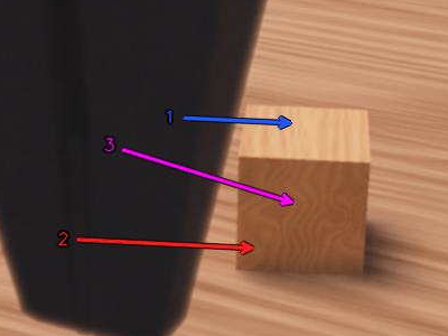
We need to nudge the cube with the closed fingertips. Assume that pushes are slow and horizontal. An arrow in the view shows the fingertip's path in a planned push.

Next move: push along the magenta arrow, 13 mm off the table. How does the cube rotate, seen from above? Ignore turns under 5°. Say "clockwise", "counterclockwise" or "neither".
clockwise
